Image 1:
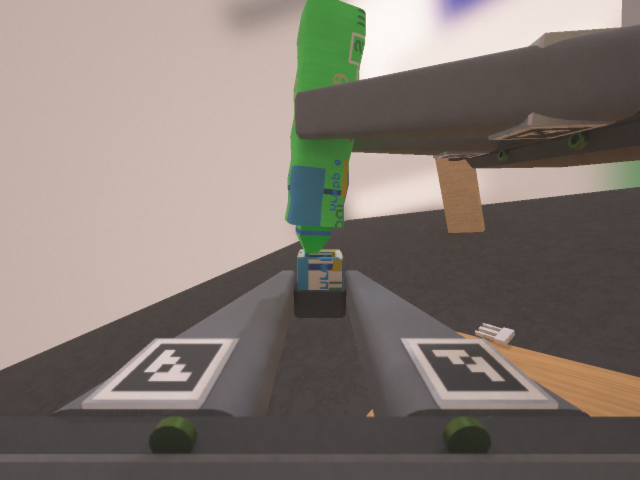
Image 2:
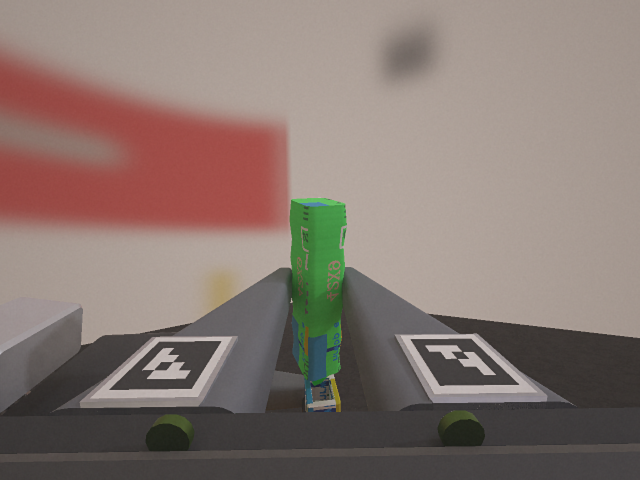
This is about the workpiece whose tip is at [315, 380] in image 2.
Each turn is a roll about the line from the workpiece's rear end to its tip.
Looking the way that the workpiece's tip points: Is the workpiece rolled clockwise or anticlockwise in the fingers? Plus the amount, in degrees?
Anticlockwise, 24.3°

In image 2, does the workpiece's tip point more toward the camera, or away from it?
Away
